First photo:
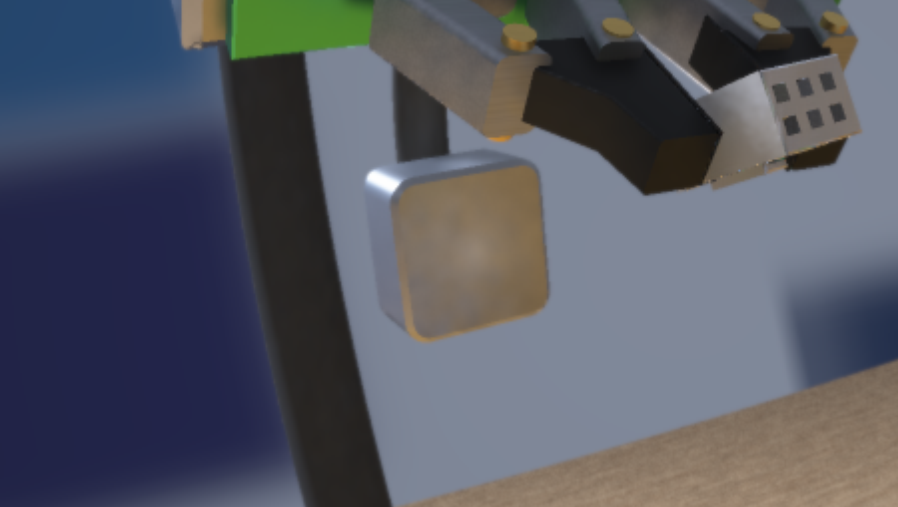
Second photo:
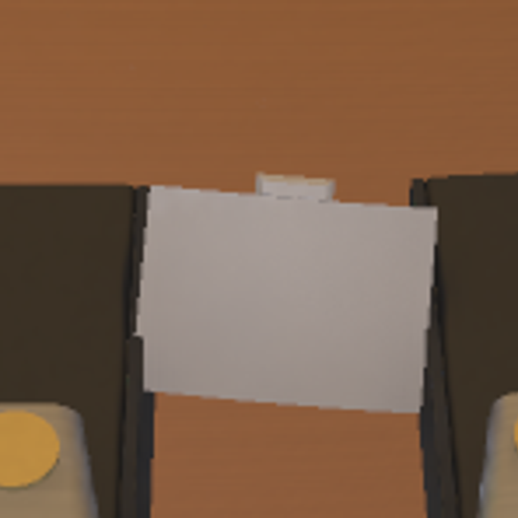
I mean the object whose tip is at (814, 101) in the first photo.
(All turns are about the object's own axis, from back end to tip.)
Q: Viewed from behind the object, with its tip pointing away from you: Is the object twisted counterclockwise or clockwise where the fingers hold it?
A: Clockwise
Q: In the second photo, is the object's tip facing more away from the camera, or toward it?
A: Away
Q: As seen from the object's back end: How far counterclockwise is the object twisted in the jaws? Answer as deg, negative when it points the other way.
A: -6.5
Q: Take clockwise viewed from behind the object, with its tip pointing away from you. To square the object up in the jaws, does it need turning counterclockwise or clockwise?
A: Counterclockwise
